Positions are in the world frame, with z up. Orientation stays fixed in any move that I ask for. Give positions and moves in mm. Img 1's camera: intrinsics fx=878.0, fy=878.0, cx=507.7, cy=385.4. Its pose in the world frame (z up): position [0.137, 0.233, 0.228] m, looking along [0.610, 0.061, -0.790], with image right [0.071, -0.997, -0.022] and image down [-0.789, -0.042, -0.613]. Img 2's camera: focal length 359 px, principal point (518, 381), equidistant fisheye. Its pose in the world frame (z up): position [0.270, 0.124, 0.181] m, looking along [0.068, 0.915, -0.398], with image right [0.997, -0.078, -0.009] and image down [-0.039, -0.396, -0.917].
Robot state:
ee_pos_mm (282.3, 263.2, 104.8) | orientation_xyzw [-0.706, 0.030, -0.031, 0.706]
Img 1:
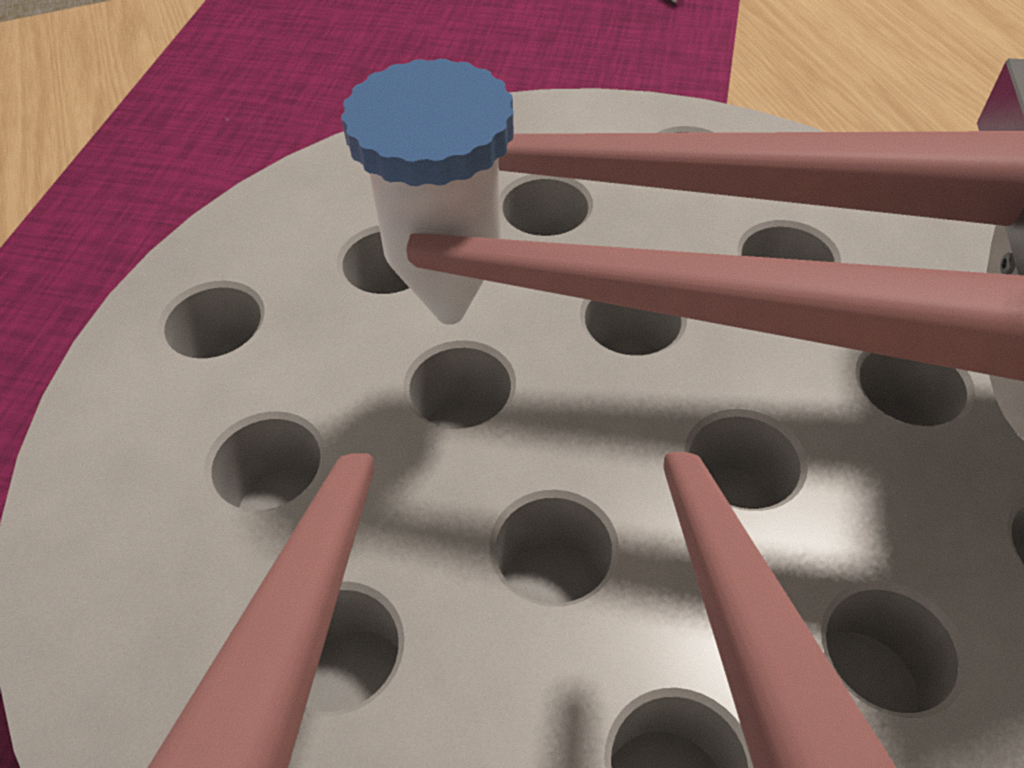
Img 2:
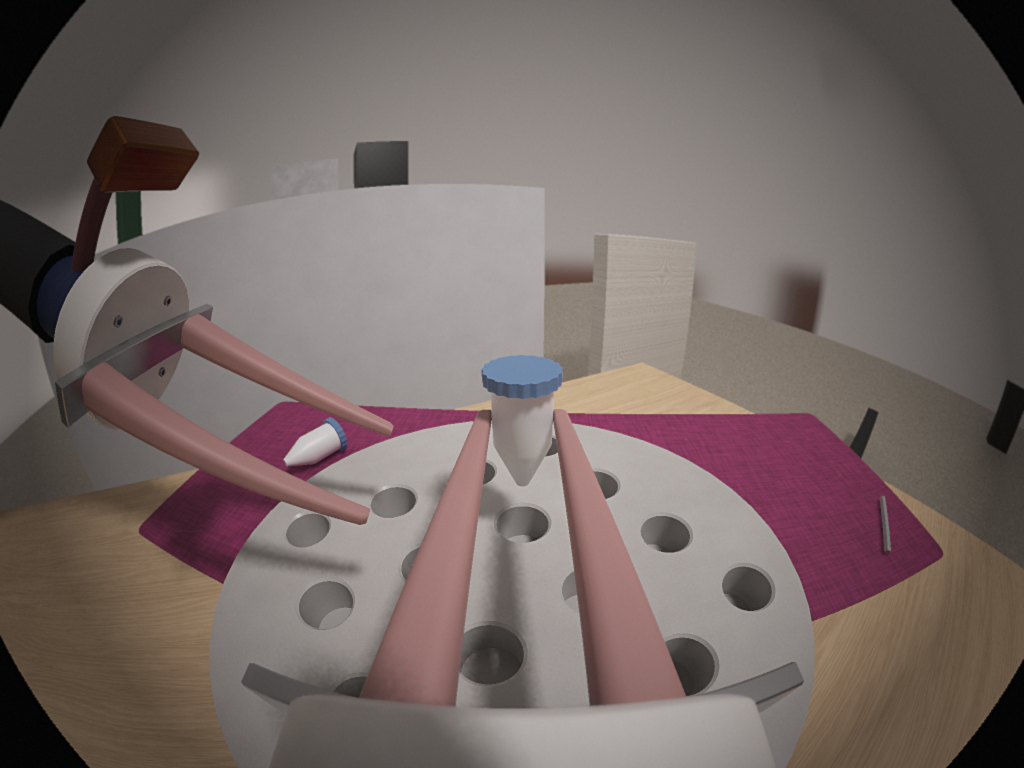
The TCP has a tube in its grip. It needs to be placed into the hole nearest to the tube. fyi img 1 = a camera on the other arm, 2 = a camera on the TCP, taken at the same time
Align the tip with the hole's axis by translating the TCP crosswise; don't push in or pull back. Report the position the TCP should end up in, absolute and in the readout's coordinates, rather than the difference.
(282.2, 262.7, 104.8)
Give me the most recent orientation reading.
[-0.706, 0.030, -0.031, 0.706]
